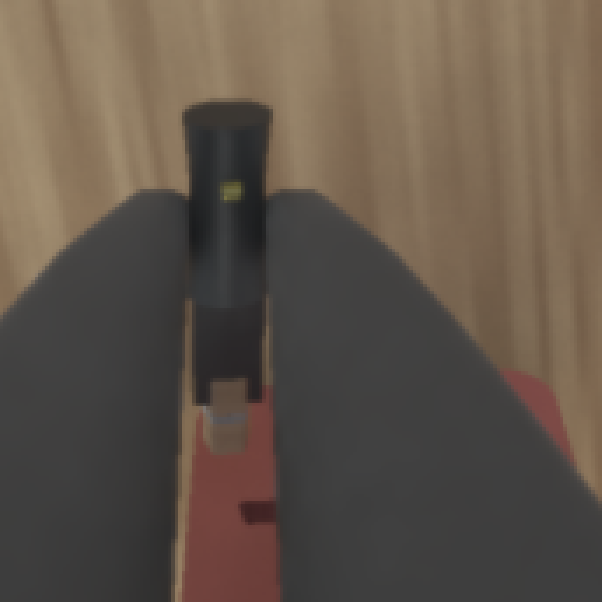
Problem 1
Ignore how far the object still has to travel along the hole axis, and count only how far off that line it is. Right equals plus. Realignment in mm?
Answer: 2.9 mm

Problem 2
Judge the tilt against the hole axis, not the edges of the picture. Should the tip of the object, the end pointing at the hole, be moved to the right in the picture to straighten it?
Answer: Yes

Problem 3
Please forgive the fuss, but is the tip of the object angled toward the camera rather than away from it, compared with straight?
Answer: No

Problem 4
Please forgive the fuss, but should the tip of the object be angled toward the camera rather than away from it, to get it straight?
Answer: Yes

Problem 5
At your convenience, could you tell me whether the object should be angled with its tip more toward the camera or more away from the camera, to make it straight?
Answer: Toward
